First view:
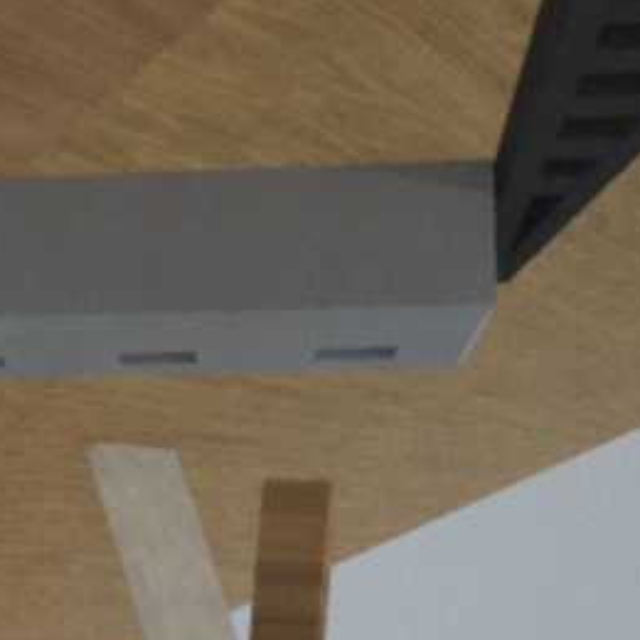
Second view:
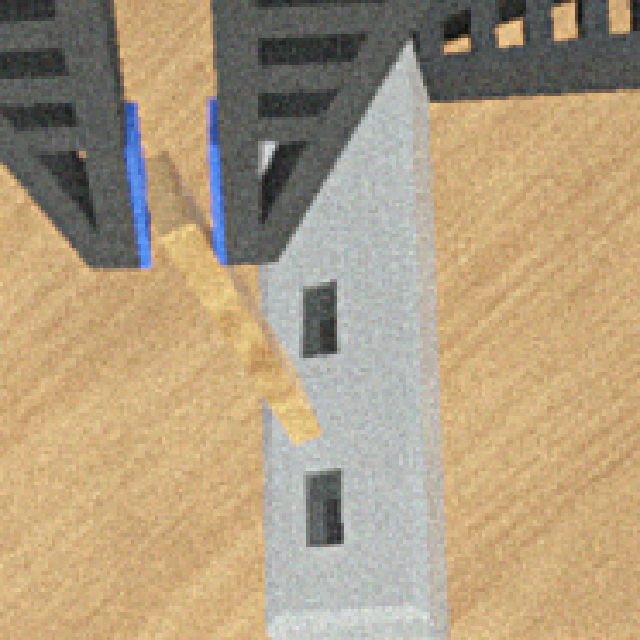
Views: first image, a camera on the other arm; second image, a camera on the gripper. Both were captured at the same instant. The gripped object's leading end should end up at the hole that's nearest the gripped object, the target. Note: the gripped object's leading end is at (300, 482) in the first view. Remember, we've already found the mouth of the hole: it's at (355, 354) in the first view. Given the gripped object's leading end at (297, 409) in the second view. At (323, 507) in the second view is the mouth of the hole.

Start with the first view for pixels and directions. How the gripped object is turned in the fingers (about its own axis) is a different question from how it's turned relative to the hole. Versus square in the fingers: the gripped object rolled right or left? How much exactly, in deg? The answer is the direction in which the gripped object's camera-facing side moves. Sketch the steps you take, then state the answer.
Across its tip, its midline runs from (267, 481) to (334, 482)
Square in the fingers, that would run from (265, 479) to (335, 484)
So it's rolled about 19° left
So: 19° left
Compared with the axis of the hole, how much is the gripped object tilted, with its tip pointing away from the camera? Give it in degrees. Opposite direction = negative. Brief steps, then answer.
Tip at (300, 482)
10 mm back along its center line: (292, 578)
If it were straight, that would be at (301, 577)
The difference has a component of 0.5 px away from the camera
At about 1.4 px/mm, that's 0.5 / 1.4 = 0.4 mm
Its rear end leans asin(0.4 / 10) = 2° that way, so its tip points towards the camera
So: -2
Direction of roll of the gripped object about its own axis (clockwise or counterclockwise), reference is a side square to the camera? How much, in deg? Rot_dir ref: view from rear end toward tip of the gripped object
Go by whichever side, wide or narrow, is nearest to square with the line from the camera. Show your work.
Across its tip, its midline runs from (267, 481) to (334, 482)
Square to the camera, that would run from (265, 479) to (335, 484)
So it's rolled about 18° counterclockwise
So: 18° counterclockwise
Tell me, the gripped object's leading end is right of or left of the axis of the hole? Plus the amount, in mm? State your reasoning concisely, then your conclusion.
Tip at (300, 482), hole at (355, 354)
Gap along the axis ≈ 13.6 mm
Pushed straight in, it lands at (299, 354)
Its miss has a component of 56.3 px left
Scale that way ≈ 9.74 px/mm
Offset = 56.3 / 9.74 = 5.8 mm
So: 5.8 mm left
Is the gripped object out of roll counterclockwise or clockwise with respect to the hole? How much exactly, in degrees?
20° counterclockwise
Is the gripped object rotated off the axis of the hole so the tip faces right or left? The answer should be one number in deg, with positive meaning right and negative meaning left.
5
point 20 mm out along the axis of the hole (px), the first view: (358, 543)
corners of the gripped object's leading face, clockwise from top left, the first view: (262, 478), (330, 479), (338, 485), (271, 484)
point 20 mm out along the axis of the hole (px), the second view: (280, 446)
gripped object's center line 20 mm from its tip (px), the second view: (237, 313)
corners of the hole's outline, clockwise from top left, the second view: (304, 471), (341, 467), (343, 544), (306, 547)
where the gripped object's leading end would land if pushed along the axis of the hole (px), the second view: (325, 453)
